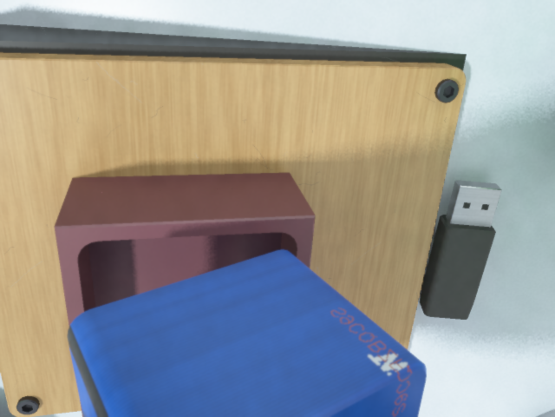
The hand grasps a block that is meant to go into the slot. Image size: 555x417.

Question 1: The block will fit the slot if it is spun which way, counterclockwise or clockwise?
clockwise
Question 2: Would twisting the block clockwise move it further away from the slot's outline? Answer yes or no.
No
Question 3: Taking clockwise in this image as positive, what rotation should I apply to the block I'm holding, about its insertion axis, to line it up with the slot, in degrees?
+2.1°
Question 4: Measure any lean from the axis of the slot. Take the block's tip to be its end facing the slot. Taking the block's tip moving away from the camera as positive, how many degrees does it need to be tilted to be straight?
1.5°
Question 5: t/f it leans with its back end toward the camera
false
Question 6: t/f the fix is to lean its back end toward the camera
true
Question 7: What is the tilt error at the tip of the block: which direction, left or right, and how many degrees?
Left, 20.7°
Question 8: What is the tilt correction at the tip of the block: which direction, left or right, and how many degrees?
Right, 20.7°
